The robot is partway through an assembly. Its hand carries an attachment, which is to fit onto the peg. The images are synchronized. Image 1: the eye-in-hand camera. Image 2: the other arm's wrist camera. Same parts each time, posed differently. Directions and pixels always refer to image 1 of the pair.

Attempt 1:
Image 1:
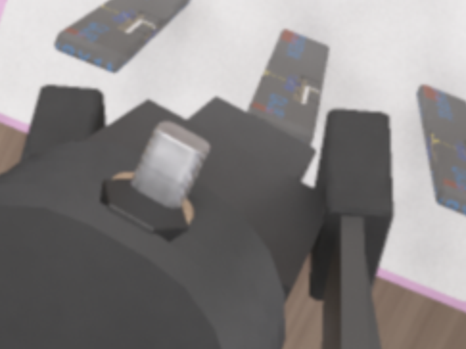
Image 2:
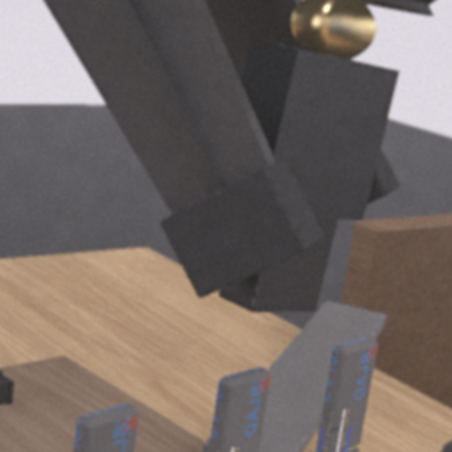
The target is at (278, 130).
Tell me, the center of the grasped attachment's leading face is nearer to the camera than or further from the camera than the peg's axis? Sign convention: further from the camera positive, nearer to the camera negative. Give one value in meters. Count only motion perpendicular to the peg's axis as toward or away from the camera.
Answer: 0.000
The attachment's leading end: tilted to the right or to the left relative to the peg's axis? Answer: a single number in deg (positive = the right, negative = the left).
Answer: 7.1
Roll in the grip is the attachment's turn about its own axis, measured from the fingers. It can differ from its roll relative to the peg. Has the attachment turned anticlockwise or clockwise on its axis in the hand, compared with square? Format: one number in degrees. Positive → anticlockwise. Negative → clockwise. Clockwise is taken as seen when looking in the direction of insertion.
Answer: -20.5
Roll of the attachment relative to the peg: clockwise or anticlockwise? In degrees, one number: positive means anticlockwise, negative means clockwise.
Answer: -4.0
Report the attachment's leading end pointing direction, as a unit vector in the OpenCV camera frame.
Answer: [0.20, -0.06, 0.98]
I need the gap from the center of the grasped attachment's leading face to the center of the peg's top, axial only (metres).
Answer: 0.012 m

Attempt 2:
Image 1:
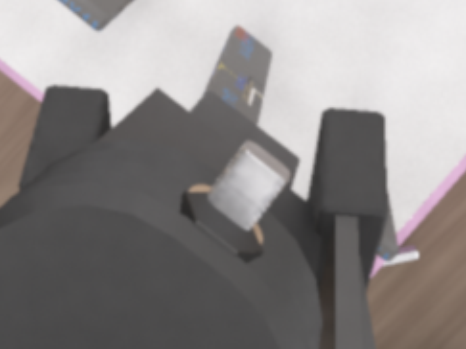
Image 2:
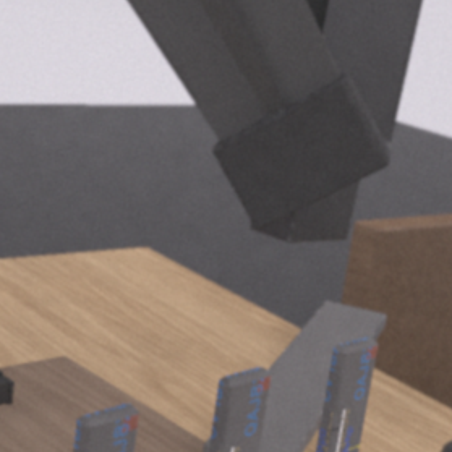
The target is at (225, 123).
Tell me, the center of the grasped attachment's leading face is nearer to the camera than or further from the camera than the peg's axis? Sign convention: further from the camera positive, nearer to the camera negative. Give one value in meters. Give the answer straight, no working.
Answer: -0.006
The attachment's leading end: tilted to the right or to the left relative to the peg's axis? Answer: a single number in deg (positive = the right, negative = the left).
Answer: 4.7
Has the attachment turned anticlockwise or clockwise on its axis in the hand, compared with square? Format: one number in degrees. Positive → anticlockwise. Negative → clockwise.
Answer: -31.5
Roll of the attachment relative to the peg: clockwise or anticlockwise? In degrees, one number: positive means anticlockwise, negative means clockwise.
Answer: 2.9
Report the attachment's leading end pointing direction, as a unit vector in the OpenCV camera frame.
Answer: [0.10, -0.06, 0.99]
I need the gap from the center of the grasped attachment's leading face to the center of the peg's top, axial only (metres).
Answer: 0.027 m

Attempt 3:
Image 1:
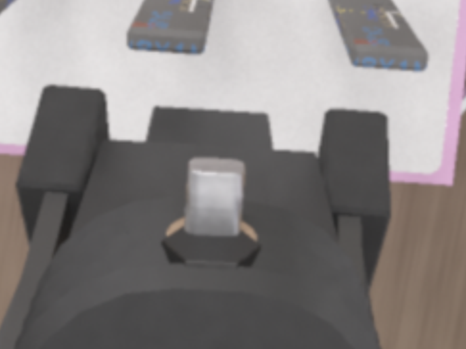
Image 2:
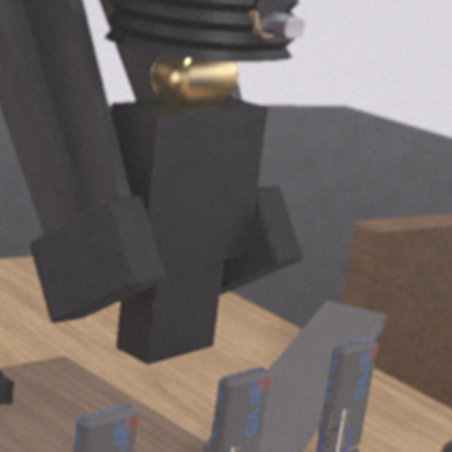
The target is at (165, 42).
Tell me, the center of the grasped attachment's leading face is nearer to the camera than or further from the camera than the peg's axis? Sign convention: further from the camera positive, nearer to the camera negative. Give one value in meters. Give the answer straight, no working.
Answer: 0.012
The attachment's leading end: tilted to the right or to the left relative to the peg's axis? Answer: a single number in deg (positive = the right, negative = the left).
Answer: -1.7
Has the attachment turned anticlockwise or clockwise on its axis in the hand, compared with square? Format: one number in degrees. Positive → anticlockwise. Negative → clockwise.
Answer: 0.0
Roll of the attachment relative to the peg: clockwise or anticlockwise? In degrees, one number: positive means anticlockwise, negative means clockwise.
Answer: 0.0
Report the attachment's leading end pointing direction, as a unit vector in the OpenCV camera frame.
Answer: [-0.06, -0.15, 0.99]
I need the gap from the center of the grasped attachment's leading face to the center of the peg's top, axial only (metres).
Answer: 0.001 m
